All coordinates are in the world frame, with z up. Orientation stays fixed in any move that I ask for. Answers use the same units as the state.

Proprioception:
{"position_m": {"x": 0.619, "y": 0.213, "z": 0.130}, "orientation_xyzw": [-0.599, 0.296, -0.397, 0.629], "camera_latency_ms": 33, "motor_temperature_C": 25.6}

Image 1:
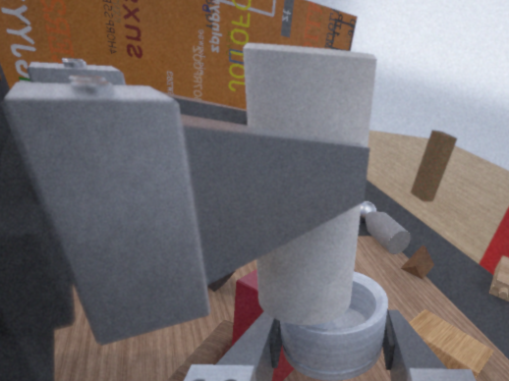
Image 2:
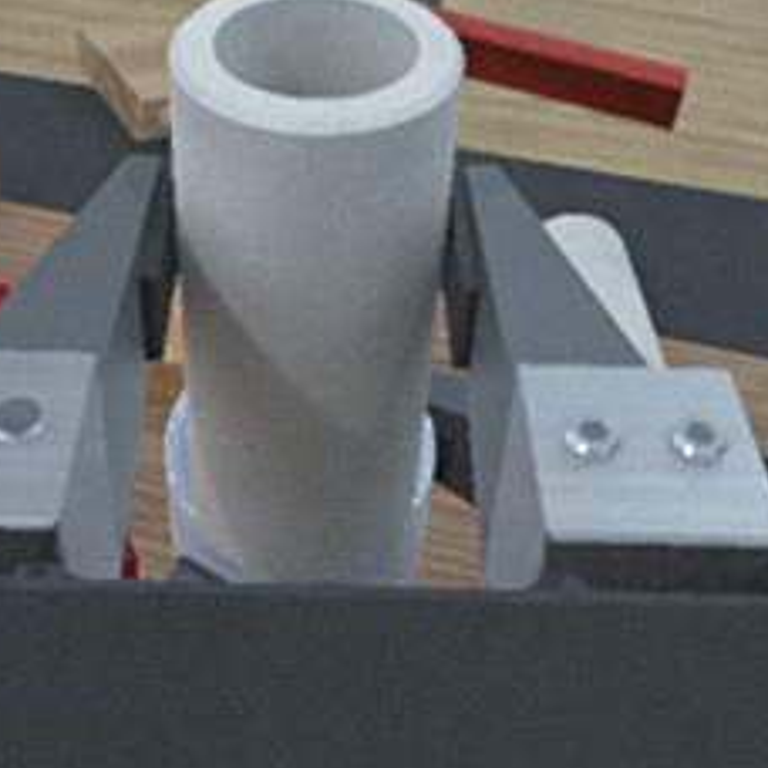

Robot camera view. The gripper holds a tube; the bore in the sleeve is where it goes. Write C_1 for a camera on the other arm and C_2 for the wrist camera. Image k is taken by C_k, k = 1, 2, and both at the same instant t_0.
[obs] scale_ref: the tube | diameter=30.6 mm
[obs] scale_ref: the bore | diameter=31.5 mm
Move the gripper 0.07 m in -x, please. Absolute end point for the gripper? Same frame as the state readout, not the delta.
{"x": 0.549, "y": 0.213, "z": 0.130}
